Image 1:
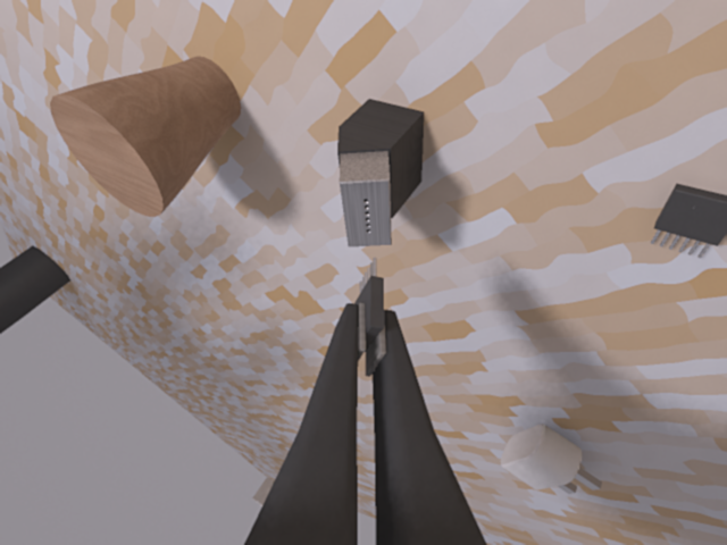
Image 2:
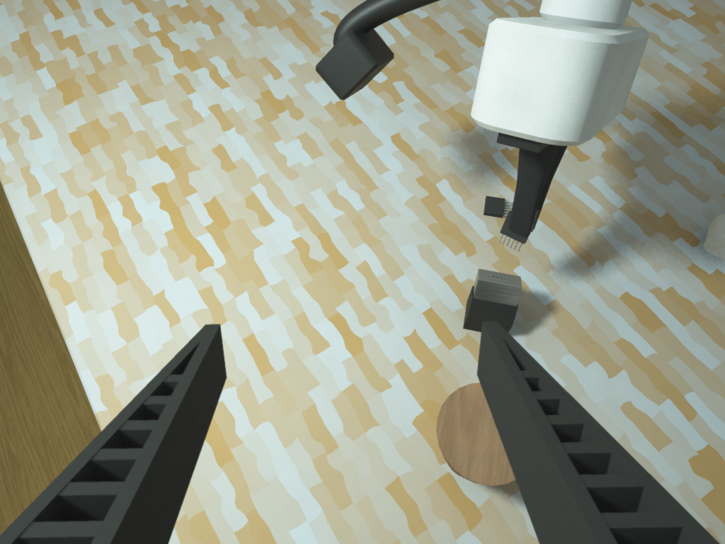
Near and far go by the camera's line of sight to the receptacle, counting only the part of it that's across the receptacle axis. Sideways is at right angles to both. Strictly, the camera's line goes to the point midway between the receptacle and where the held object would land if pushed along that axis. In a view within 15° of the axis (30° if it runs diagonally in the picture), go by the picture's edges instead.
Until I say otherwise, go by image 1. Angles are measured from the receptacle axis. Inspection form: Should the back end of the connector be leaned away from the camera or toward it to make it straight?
The back end should be leaned 8° toward the camera.

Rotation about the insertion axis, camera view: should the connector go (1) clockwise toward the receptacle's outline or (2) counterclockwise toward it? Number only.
2
